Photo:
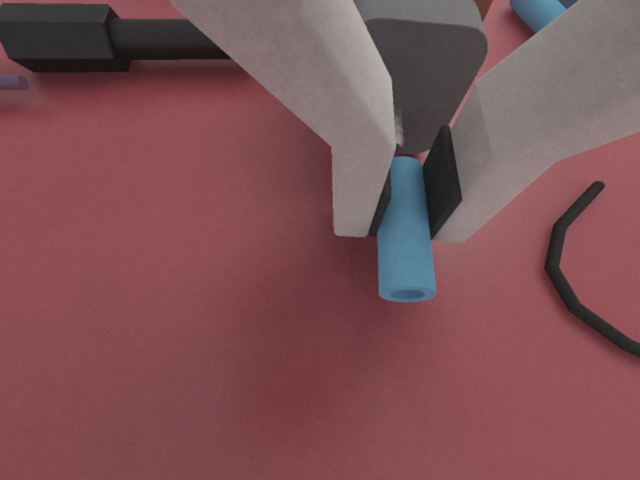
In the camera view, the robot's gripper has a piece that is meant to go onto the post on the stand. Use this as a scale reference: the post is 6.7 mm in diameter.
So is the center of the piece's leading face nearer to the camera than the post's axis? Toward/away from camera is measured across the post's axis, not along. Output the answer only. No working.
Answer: no
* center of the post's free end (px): [391, 149]
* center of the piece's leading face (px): [398, 171]
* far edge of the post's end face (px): [392, 156]
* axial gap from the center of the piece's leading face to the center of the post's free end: 6.7 mm
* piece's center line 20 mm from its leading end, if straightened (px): [403, 241]
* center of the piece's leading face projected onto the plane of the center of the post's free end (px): [397, 150]
